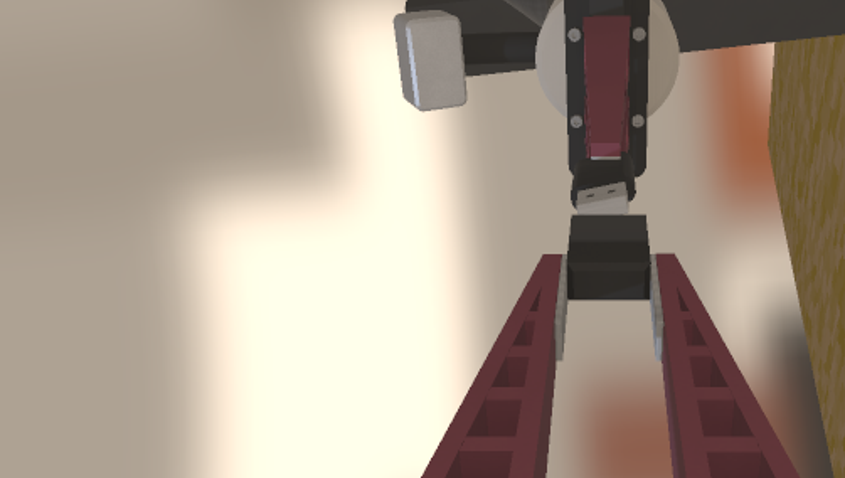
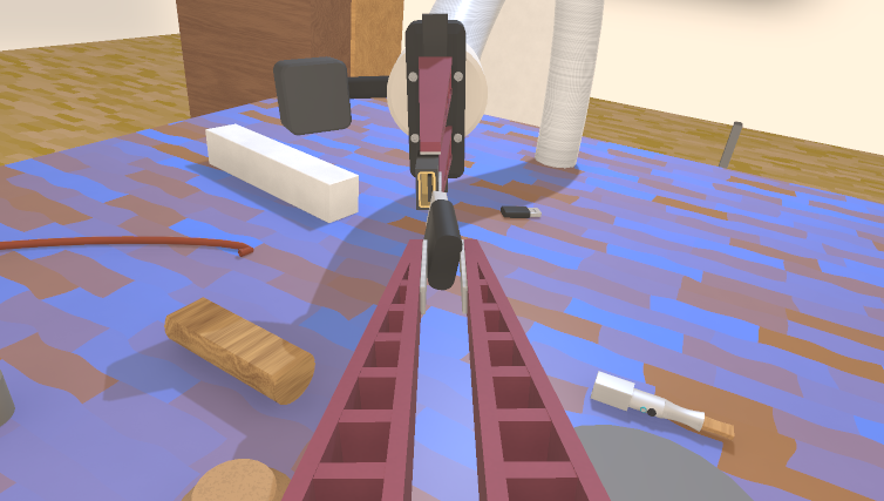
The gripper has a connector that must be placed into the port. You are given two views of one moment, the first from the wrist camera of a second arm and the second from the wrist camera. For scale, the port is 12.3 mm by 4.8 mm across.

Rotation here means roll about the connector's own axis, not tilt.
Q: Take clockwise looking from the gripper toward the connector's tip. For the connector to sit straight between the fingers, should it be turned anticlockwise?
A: yes
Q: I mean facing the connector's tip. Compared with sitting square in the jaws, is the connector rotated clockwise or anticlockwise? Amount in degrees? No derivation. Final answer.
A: anticlockwise, 12 deg
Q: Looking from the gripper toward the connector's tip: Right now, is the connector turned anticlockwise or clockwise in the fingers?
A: clockwise
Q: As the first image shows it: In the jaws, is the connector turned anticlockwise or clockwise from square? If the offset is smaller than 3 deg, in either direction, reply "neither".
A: anticlockwise
